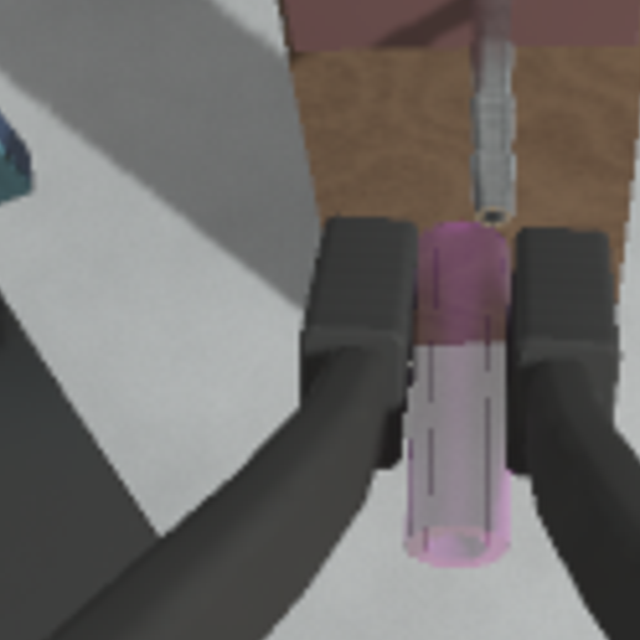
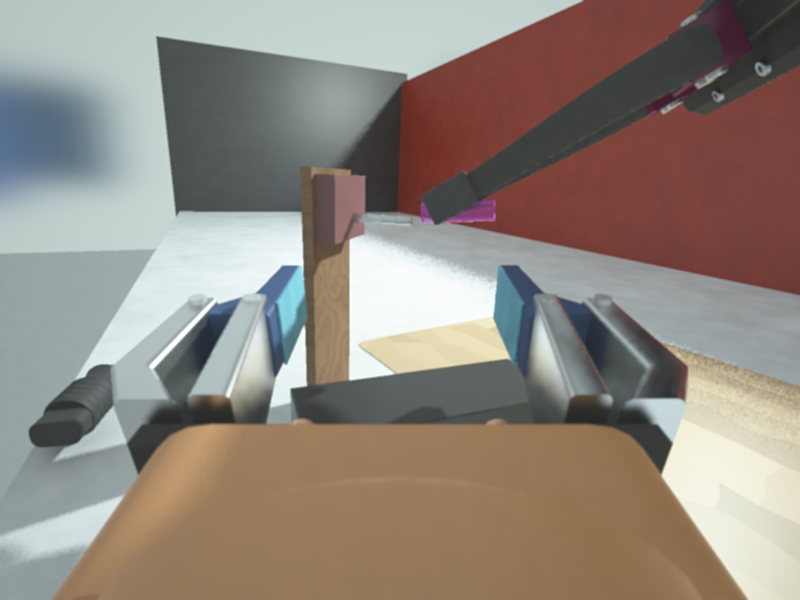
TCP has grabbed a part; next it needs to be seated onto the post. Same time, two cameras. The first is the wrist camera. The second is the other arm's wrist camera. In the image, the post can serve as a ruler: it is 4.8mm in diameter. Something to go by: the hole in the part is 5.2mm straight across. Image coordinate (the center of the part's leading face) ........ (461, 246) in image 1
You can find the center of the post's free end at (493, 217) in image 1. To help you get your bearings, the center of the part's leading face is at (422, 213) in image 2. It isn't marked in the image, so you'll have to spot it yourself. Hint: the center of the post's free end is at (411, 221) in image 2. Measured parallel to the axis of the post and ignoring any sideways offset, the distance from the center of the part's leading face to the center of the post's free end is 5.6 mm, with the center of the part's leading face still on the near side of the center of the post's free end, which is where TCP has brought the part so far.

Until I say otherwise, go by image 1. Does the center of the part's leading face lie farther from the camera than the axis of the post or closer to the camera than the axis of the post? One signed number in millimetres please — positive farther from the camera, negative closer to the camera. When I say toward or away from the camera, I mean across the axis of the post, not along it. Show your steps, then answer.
Image 1: leading end at (461, 246), post at (493, 217)
Image 2: leading end at (422, 213), post at (411, 221)
Let g be the gap along the axis, d the offset away from image 1's camera, and s the offset to the right in image 1
s ≈ -3.1 mm
In image 1 it looks 2.7 mm out along the axis: 0.86 g + 0.51 d + 0.01 s = 2.7
In image 2 it looks -3.7 mm across the axis (down is positive): 1.0 d - 0.08 s = -3.7
Solving: g = 5.5 mm, d = -3.9 mm
Final answer: -3.9

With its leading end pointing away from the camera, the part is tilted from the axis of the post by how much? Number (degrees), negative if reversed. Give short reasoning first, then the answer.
If it were straight, the part would be seen about 60° from end-on
It's seen about 54° from end-on
Its back end leans 60 - 54 = 6° closer to the camera, so its leading end points farther from the camera
Final answer: +6

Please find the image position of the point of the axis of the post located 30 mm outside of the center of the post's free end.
(496, 499)

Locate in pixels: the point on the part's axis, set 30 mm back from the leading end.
(456, 528)

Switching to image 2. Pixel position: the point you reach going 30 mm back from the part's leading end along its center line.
(490, 210)

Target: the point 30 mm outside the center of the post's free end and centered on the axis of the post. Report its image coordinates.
(476, 225)

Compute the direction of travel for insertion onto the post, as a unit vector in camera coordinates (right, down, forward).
[-0.97, -0.10, 0.23]

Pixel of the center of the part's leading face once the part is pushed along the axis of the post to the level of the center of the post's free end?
(410, 212)

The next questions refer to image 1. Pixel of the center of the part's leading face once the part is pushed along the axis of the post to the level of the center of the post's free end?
(461, 196)

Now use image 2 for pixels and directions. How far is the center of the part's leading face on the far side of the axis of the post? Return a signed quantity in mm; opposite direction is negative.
-3.4

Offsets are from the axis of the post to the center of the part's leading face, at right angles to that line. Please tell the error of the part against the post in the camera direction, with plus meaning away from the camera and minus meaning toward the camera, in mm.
-3.4 mm
